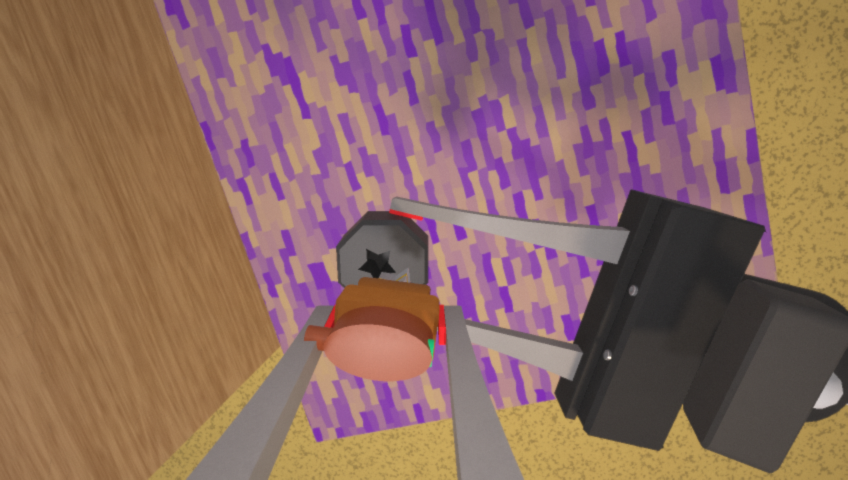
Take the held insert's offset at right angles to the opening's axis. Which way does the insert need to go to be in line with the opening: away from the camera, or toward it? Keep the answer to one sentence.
It needs to go away from the camera.
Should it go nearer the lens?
No
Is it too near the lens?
Yes
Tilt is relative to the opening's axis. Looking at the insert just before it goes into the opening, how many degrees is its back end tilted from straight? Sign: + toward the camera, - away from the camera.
+2°
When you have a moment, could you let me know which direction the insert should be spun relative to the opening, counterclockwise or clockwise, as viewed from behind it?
Clockwise
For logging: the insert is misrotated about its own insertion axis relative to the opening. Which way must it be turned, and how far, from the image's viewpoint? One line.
clockwise 16 degrees
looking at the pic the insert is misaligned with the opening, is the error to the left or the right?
to the right
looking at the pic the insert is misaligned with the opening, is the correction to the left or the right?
to the left
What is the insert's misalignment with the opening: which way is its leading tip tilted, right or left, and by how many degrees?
Right, 4 degrees
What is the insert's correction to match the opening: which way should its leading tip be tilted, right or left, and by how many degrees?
Left, 4 degrees
